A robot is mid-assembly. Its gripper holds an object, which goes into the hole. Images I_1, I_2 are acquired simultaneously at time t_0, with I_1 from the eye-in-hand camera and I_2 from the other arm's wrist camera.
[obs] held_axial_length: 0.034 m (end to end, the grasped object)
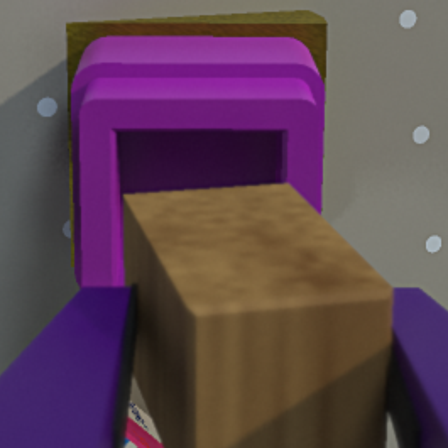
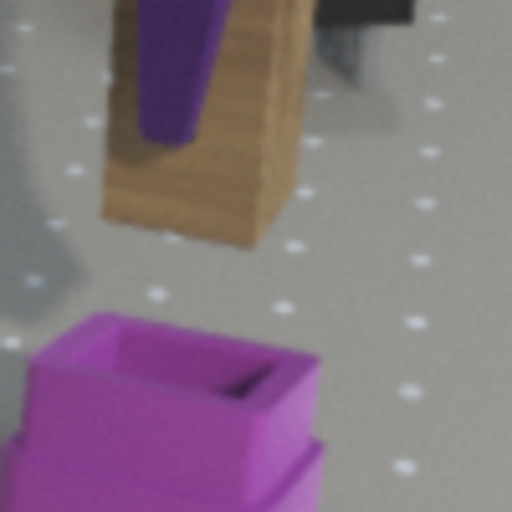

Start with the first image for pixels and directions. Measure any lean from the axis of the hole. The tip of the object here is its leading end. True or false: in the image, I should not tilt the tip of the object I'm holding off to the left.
True
